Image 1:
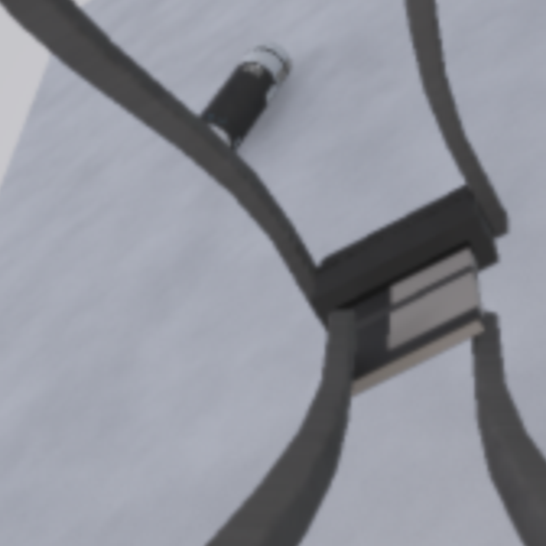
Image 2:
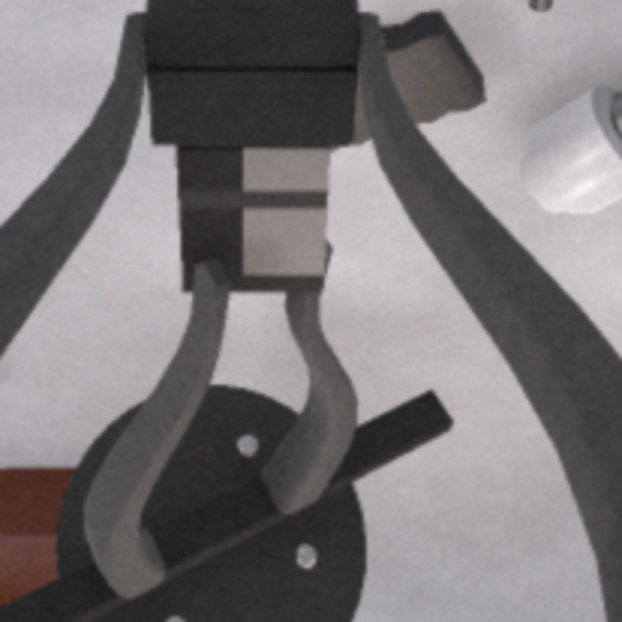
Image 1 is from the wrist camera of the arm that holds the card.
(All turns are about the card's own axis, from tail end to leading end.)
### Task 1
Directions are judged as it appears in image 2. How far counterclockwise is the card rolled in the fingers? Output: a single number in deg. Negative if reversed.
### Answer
-29
